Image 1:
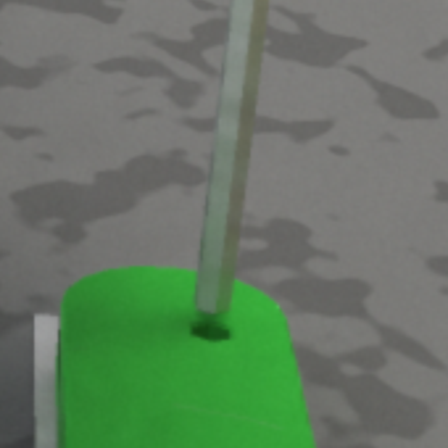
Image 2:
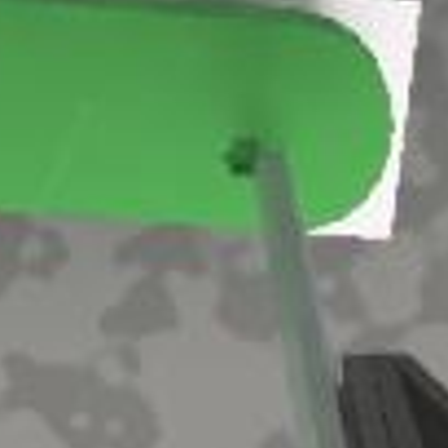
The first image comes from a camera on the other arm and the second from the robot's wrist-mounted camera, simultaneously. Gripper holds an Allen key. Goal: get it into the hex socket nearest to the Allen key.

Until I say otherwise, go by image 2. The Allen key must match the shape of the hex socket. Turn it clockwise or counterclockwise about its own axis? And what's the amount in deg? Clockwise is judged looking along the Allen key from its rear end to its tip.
Hard to tell from this view: probably between 17 degrees clockwise and 11 degrees counterclockwise. I'd look again from closer, or from another side.

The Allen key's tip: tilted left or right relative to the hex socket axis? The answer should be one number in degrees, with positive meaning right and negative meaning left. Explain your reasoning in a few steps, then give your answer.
Tip at (271, 164)
50 mm back along its center line: (310, 363)
If it were straight, that would be at (310, 363)
The difference has a component of 0.0 px right
At about 13.24 px/mm, that's 0.0 / 13.24 = 0.0 mm
Its rear end leans asin(0.0 / 50) = 0° that way
Final answer: 0

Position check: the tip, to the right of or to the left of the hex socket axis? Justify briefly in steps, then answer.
Tip at (271, 164), hex socket at (244, 158)
Gap along the axis ≈ 1.2 mm
Pushed straight in, it lands at (270, 161)
Its miss has a component of 25.0 px right
Scale that way ≈ 9.97 px/mm
Offset = 25.0 / 9.97 = 2.5 mm
Final answer: right
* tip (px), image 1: (211, 307)
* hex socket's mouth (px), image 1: (211, 330)
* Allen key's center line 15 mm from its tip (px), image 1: (229, 159)
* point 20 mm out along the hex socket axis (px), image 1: (236, 131)
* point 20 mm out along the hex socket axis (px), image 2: (254, 224)
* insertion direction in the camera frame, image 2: [0.01, -0.30, 0.95]
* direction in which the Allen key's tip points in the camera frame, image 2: [0.01, -0.30, 0.95]
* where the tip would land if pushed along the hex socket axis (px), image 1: (210, 319)
